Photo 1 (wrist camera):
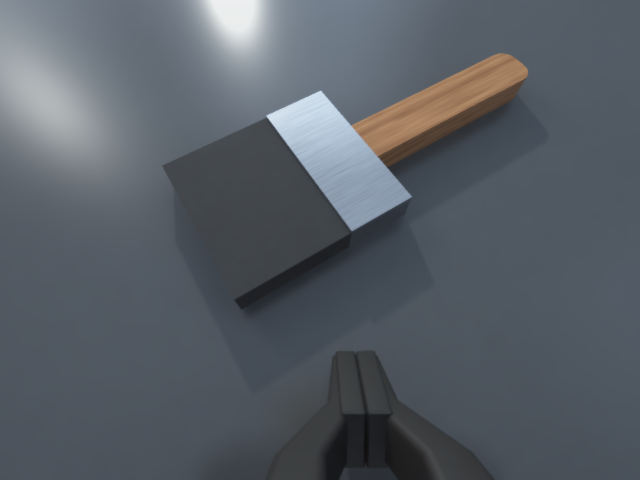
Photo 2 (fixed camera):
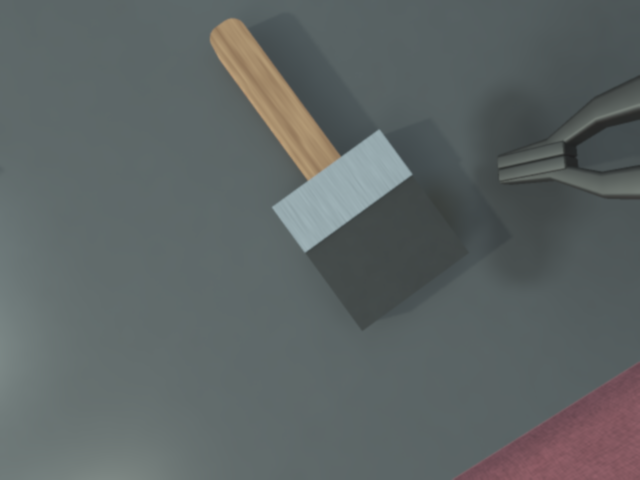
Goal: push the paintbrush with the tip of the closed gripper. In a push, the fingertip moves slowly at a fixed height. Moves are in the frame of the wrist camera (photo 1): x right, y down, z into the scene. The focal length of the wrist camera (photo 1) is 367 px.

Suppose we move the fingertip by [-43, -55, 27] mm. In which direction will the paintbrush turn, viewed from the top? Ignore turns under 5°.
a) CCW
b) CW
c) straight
b

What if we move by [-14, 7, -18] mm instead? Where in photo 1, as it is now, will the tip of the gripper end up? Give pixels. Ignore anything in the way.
[305, 427]
